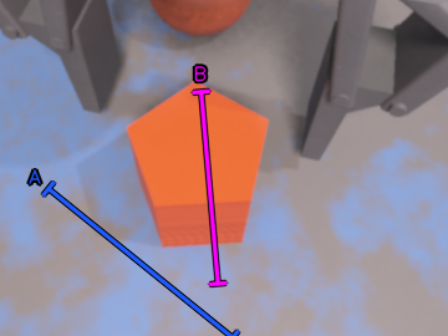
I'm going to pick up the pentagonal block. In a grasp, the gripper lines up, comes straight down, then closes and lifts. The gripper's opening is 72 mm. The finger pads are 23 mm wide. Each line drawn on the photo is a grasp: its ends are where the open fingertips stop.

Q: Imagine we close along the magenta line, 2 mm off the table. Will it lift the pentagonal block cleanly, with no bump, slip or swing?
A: Yes.
